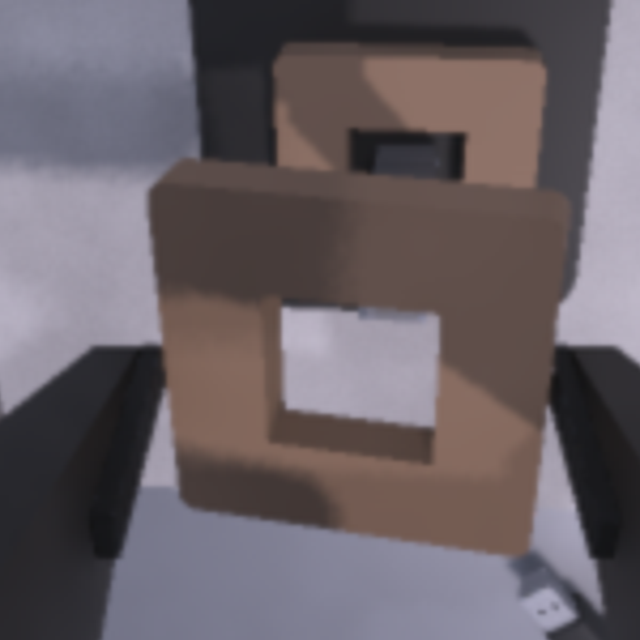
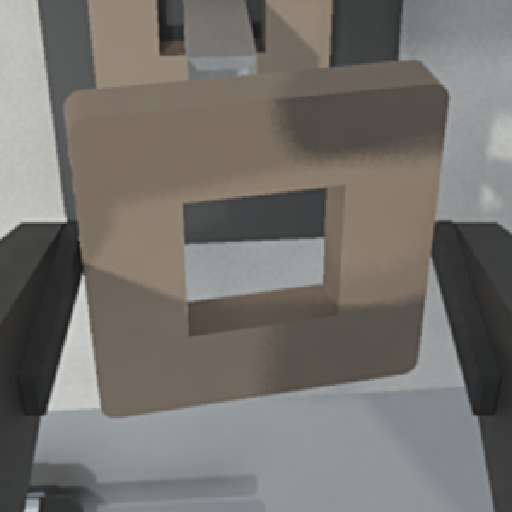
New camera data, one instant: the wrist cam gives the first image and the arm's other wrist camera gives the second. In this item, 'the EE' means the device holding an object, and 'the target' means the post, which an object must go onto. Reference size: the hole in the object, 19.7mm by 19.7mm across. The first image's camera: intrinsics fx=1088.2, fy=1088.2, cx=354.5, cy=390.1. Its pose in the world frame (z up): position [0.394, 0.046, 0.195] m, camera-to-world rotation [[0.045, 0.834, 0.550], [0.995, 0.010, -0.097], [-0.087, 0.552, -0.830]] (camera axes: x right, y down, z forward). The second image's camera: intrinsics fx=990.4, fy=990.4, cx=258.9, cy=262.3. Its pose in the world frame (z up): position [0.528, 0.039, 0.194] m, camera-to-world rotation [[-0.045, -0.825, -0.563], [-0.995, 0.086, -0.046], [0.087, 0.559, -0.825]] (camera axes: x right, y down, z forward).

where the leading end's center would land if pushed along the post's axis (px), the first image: (379,247)
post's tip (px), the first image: (392,294)
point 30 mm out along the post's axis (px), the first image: (377,416)
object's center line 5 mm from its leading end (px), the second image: (260,252)
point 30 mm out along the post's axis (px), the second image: (237,195)
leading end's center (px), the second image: (251,231)
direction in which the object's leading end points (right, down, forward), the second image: [-0.22, -0.55, 0.80]

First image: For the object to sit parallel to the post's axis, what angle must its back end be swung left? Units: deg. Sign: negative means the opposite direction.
-8

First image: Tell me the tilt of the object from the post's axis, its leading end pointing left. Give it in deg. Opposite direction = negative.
-8

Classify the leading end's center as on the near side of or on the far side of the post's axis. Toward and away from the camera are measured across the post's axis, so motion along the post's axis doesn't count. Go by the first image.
near side

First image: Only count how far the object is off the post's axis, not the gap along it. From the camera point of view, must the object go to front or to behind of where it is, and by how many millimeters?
To behind, 7.0 mm
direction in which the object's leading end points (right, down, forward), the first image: [0.22, -0.53, 0.82]
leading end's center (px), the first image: (363,349)
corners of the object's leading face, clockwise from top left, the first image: (169,155), (573,190), (534,520), (200,472)
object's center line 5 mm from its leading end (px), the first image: (353,371)
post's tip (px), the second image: (223,92)
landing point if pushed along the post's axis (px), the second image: (237,136)

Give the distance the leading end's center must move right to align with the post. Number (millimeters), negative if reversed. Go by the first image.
+2.7
